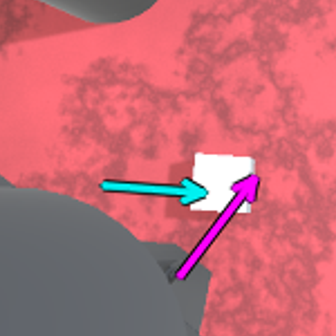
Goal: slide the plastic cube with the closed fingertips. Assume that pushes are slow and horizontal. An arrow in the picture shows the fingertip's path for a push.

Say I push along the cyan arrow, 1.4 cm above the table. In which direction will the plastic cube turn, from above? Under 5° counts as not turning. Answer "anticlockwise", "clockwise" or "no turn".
anticlockwise
